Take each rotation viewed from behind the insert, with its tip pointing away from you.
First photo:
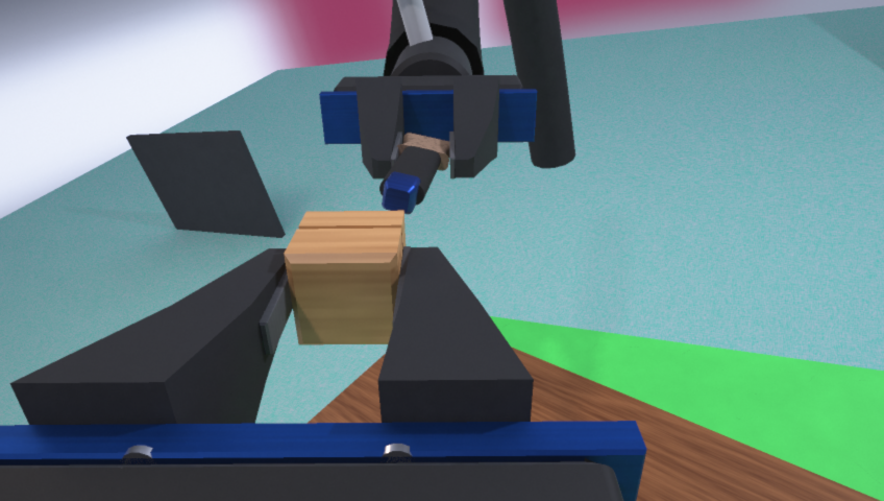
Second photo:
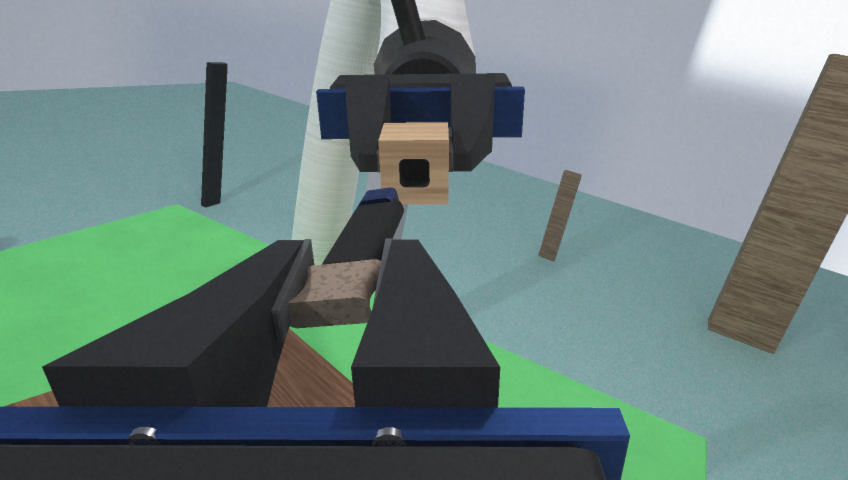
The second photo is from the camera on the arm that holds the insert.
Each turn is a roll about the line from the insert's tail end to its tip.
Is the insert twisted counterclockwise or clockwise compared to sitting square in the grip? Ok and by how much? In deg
Counterclockwise, 11.0 deg
